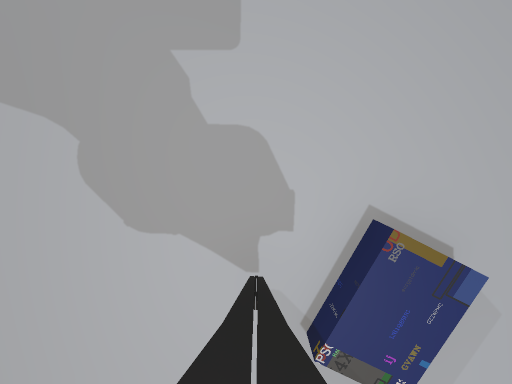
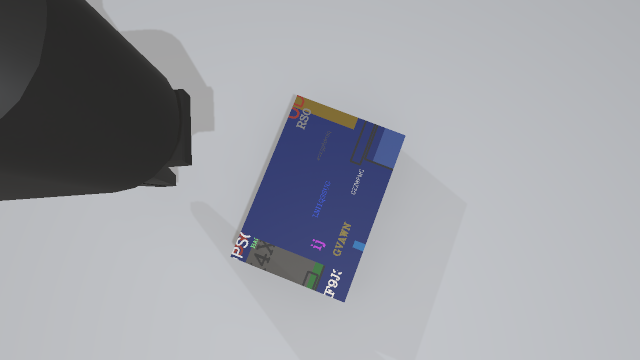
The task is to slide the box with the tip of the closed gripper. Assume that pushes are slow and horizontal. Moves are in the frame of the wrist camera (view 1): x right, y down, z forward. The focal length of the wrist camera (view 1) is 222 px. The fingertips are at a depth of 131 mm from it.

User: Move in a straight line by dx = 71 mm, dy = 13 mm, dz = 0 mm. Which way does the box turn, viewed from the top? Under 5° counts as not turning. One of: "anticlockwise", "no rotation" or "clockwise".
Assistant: no rotation

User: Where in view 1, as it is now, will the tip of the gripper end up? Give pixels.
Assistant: (376, 300)

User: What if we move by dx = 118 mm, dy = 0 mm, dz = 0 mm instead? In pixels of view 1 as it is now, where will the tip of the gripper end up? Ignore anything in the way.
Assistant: (455, 279)
